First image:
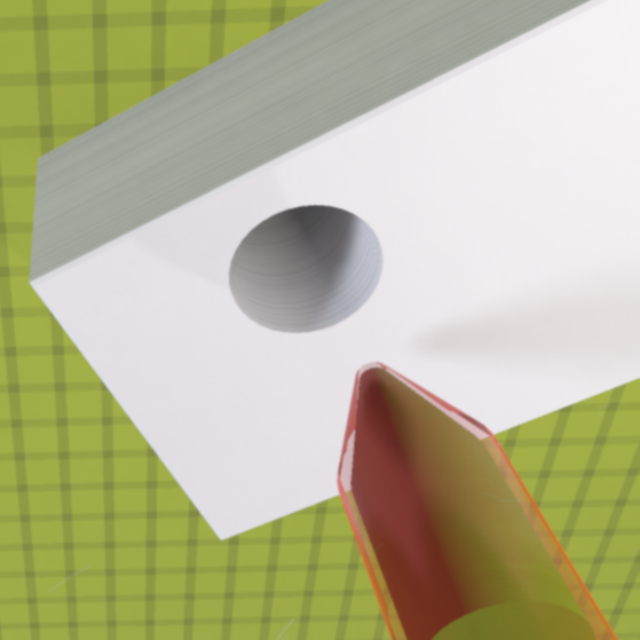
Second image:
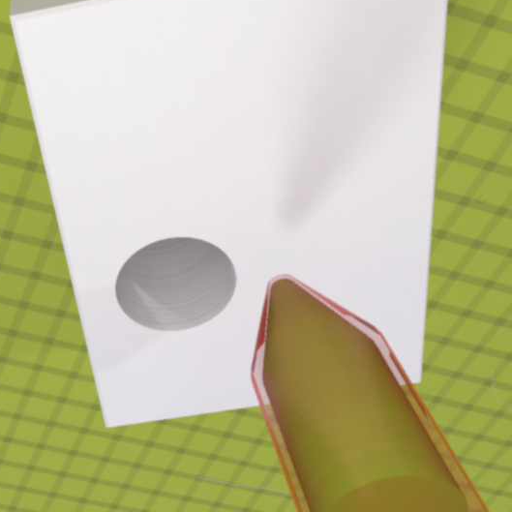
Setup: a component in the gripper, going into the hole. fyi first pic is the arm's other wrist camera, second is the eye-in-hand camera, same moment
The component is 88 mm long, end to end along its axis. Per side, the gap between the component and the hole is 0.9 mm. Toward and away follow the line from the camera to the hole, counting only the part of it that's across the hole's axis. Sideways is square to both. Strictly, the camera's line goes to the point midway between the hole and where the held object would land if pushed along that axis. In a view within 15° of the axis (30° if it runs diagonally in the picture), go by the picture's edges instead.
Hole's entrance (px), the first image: [305, 271]
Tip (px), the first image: [372, 375]
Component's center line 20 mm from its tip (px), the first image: [415, 466]
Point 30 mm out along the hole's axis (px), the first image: [360, 396]
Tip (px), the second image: [281, 285]
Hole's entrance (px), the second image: [175, 285]
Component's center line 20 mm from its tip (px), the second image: [317, 362]
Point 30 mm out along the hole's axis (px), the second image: [207, 401]
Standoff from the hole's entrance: 7 mm
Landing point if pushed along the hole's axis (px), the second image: [271, 263]
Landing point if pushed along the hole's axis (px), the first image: [360, 349]

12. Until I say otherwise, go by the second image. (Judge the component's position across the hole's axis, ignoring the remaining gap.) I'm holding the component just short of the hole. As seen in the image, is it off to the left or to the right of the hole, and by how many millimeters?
To the right, 20 mm

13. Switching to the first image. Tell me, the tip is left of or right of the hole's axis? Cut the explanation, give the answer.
Right

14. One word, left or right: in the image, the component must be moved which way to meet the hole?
left

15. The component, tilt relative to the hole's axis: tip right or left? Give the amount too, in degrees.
0°

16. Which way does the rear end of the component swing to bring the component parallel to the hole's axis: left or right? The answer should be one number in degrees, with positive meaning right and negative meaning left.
0
